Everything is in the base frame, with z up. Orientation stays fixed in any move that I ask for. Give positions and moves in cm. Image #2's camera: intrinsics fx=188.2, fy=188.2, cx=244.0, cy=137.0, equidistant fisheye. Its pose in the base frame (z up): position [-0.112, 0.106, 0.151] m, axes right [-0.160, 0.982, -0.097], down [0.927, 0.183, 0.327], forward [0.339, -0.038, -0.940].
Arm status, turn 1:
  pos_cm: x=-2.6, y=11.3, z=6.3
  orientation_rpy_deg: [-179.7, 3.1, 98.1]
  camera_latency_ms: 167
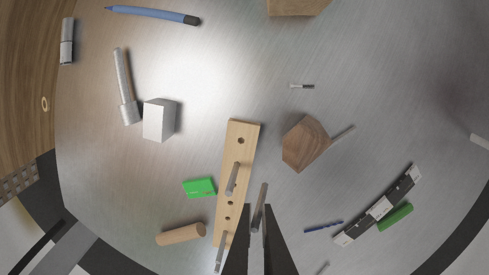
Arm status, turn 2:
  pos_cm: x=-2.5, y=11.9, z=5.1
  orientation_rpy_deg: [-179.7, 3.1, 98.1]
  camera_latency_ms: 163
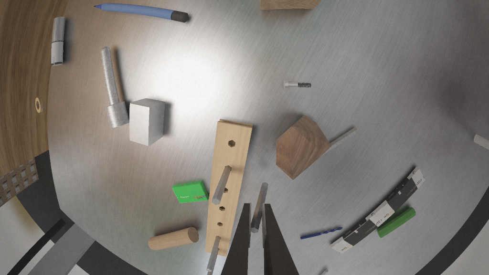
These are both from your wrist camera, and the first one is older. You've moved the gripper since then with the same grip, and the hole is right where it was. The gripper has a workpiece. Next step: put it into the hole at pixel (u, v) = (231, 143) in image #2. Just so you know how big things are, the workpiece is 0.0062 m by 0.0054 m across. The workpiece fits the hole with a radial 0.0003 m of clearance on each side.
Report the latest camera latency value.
163 ms
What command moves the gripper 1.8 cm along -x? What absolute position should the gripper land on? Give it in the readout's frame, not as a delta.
x=-4.3, y=11.9, z=5.1
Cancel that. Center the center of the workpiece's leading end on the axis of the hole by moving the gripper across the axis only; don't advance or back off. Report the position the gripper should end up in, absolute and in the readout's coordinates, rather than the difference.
x=-5.4, y=8.5, z=5.1
